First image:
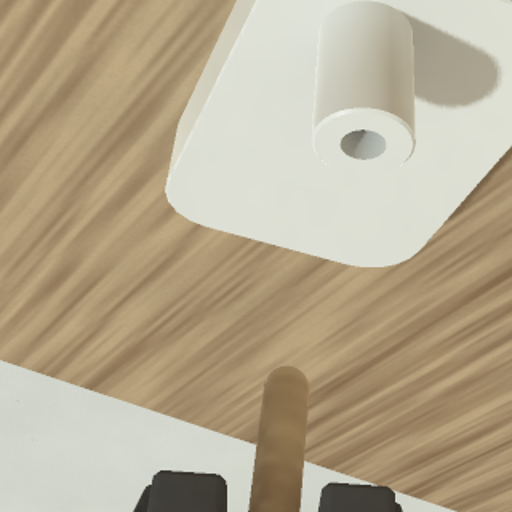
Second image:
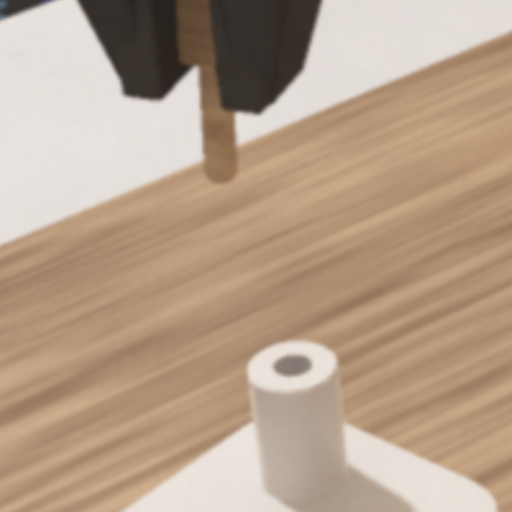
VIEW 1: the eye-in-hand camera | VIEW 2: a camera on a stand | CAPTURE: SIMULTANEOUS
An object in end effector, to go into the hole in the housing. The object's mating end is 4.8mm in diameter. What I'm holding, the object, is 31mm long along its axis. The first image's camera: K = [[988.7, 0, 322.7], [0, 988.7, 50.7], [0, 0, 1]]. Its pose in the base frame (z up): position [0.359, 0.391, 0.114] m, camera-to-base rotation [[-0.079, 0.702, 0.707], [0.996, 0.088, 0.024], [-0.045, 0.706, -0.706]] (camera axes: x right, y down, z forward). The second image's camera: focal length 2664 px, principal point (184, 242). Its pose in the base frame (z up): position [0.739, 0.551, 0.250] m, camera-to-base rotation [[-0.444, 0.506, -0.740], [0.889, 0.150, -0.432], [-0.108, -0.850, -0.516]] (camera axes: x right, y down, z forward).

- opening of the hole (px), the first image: (363, 145)
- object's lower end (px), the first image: (288, 370)
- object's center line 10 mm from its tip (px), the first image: (279, 457)
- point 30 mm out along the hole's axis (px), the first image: (358, 365)
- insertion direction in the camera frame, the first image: [0.05, -0.71, 0.71]
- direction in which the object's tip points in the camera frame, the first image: [0.06, -0.58, 0.81]
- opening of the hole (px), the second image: (292, 365)
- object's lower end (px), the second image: (221, 183)
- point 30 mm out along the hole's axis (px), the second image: (274, 187)
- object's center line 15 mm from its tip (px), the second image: (216, 82)
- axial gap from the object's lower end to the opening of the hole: 30.4 mm
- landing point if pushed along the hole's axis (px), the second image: (242, 362)
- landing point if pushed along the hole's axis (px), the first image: (305, 148)
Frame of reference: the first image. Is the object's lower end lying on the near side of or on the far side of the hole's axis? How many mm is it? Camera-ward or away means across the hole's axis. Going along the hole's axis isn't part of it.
far side, 1.2 mm
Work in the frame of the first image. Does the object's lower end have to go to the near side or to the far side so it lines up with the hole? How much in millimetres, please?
near side, 1.2 mm
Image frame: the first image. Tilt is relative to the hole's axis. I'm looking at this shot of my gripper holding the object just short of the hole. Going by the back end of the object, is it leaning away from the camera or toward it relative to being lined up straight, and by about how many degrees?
Toward the camera, 9°
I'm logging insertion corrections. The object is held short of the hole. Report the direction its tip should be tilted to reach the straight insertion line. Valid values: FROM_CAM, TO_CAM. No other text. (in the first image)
TO_CAM
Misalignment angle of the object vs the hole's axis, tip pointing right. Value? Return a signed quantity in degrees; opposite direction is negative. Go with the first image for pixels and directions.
1
